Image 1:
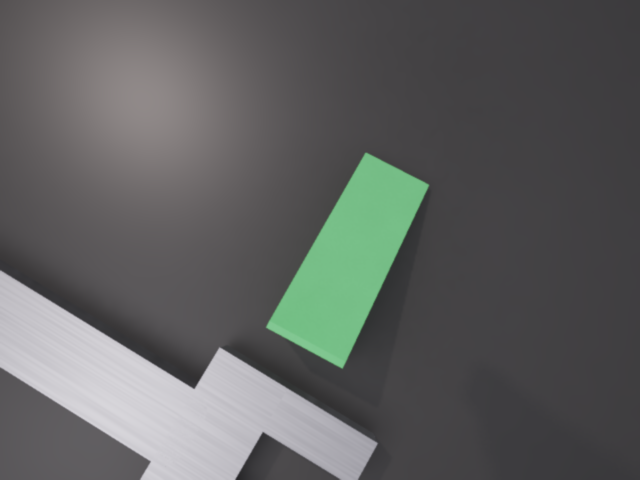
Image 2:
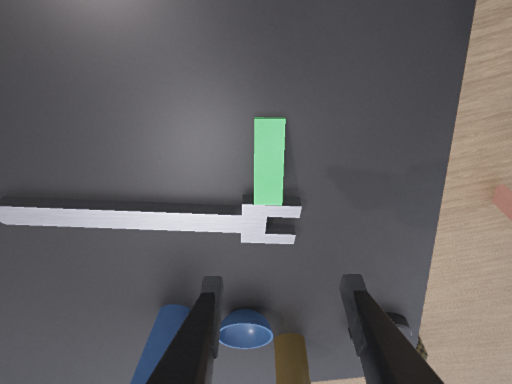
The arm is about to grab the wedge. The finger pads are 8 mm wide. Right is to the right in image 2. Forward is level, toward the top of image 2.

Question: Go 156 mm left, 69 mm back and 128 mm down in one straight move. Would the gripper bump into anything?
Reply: Yes
